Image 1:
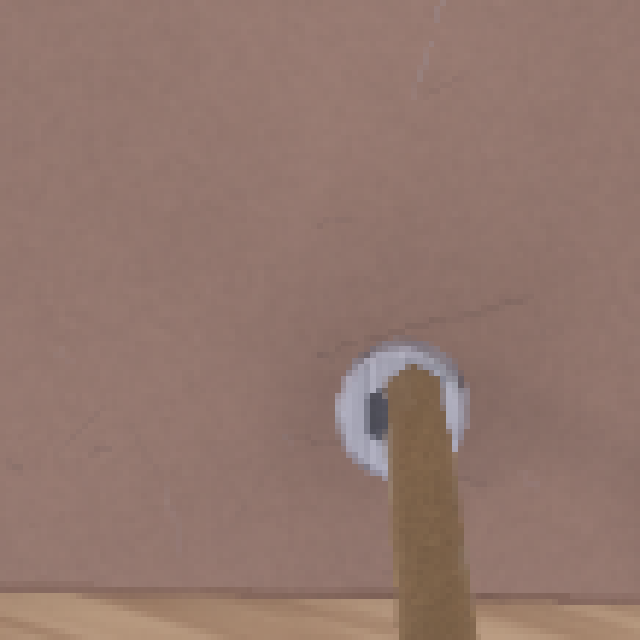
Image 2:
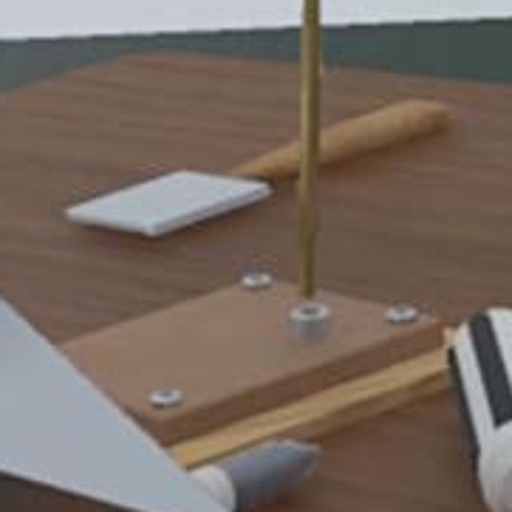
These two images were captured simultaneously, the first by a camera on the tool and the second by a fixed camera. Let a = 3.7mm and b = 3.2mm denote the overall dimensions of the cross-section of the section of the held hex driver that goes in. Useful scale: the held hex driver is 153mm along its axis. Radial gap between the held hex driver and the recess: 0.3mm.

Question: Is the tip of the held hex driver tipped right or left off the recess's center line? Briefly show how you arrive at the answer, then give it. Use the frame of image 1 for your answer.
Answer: Tip at (413, 393)
30 mm back along its center line: (428, 546)
If it were straight, that would be at (394, 477)
The difference has a component of 34.9 px right
At about 20.0 px/mm, that's 34.9 / 20.0 = 1.7 mm
Its back end leans asin(1.7 / 30) = 3° that way, so its tip points left
Answer: Left
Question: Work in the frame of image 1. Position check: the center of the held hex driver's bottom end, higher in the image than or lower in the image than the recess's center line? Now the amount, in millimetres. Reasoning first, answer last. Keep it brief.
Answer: Tip at (413, 393), recess at (400, 415)
Gap along the axis ≈ 2.5 mm
Pushed straight in, it lands at (415, 387)
Its miss has a component of 28.4 px toward the top of the picture
Scale that way ≈ 17.32 px/mm
Offset = 28.4 / 17.32 = 1.6 mm
Answer: 1.6 mm higher
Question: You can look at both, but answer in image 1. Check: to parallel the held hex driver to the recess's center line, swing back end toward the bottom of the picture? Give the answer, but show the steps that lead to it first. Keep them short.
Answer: Tip at (413, 393)
30 mm back along its center line: (428, 546)
If it were straight, that would be at (394, 477)
The difference has a component of 69.8 px toward the bottom of the picture
At about 19.82 px/mm, that's 69.8 / 19.82 = 3.5 mm
Its back end leans asin(3.5 / 30) = 7° that way, so its tip points toward the top of the picture
Answer: No
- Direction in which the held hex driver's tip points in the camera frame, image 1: [0.00, -0.38, 0.93]
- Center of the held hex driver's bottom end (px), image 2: (306, 296)
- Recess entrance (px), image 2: (310, 311)
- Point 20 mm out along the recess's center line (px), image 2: (299, 211)
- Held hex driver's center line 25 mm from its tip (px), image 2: (308, 172)
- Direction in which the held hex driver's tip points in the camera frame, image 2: [0.02, 0.98, 0.20]
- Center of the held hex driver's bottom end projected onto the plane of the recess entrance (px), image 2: (308, 308)
